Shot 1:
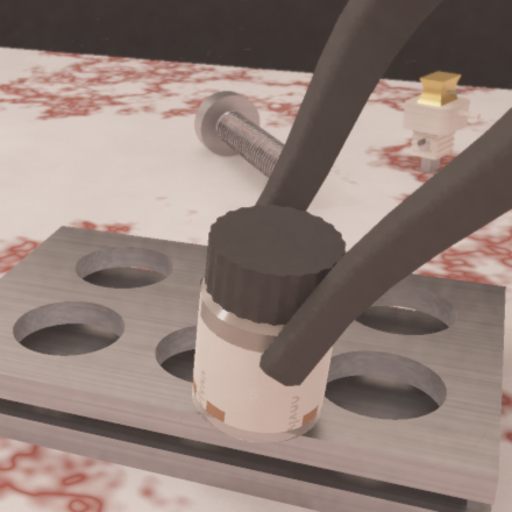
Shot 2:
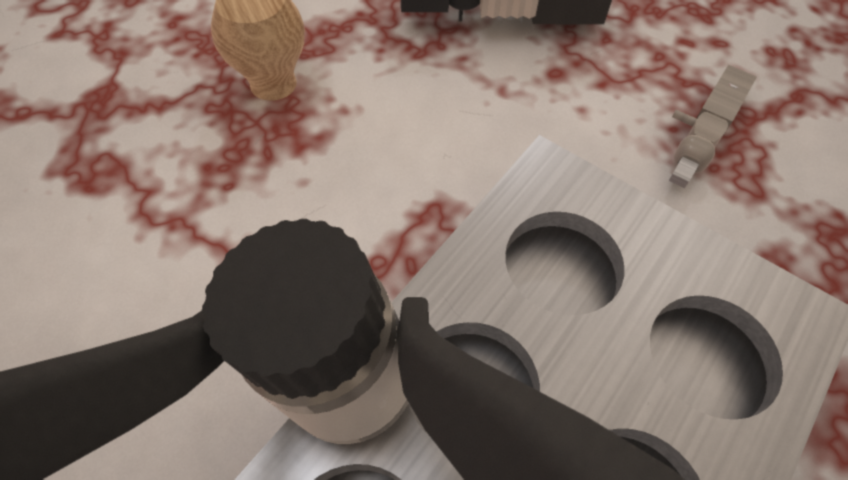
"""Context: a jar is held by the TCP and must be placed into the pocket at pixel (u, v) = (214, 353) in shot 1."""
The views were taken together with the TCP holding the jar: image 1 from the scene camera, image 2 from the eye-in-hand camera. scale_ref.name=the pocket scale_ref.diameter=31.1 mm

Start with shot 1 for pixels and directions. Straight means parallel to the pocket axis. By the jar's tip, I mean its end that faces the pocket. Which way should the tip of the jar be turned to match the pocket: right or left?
Right
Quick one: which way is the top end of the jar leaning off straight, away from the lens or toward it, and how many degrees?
Toward the lens, 8°
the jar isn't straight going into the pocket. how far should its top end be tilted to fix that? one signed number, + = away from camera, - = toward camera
+8°
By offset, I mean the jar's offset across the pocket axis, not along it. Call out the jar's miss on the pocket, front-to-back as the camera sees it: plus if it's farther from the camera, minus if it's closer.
-25.6 mm
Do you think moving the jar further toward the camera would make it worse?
Yes
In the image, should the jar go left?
Yes
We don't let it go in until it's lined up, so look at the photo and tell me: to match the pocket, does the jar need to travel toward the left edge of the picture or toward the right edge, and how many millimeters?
Toward the left edge, 10.4 mm
